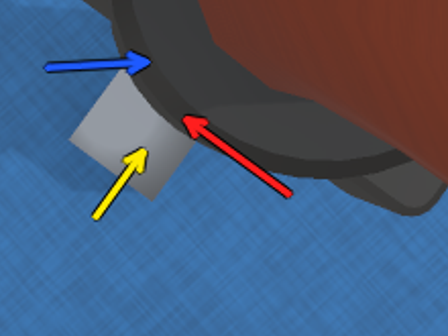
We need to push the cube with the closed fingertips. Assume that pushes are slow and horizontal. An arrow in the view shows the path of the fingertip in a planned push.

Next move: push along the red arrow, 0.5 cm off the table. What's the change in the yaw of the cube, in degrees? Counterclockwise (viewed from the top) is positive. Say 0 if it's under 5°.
17
